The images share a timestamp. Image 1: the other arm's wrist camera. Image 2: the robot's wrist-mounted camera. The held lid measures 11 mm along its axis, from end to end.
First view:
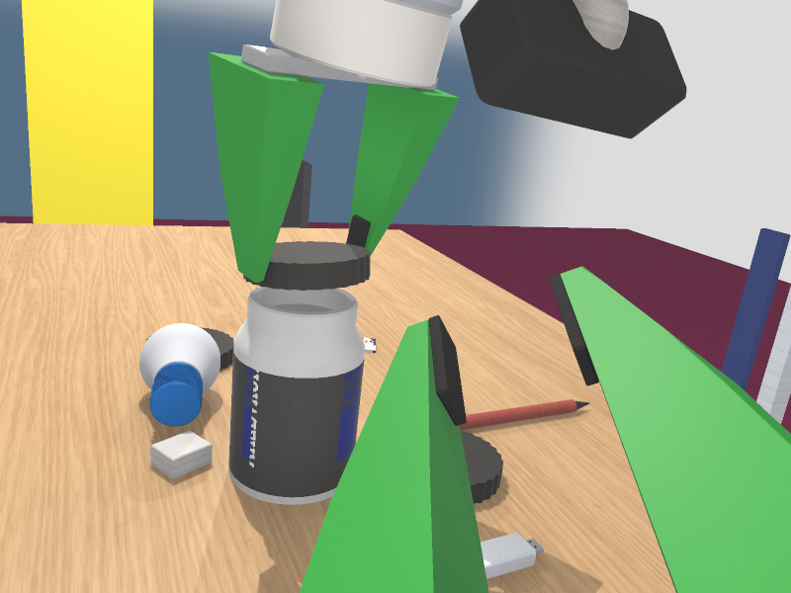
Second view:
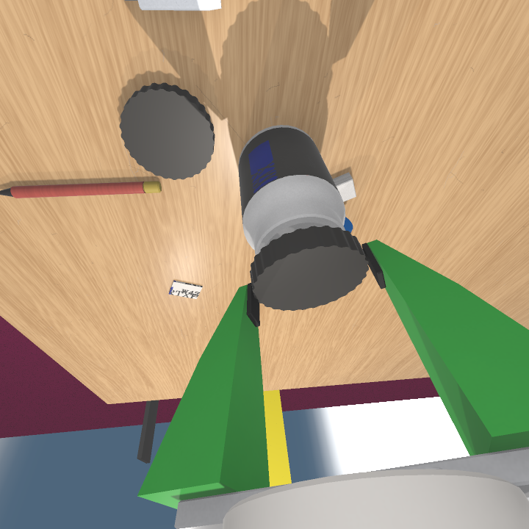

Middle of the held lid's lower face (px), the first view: (307,275)
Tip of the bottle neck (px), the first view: (303,296)
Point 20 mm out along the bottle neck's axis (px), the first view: (306,255)
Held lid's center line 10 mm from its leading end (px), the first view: (307,254)
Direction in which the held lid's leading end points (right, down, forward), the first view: [-0.02, 0.97, 0.24]
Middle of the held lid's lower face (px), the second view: (305,265)
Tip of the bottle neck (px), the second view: (301,252)
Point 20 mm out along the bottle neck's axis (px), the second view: (309,281)
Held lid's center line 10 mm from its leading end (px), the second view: (309,281)
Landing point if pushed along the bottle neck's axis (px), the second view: (301,250)
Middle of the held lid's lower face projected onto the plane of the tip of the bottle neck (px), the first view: (306,297)

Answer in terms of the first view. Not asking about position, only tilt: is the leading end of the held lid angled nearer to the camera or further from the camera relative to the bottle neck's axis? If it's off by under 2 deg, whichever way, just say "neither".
Nearer

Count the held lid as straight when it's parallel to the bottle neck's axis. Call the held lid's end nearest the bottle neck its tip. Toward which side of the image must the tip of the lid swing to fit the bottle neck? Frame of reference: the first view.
Left
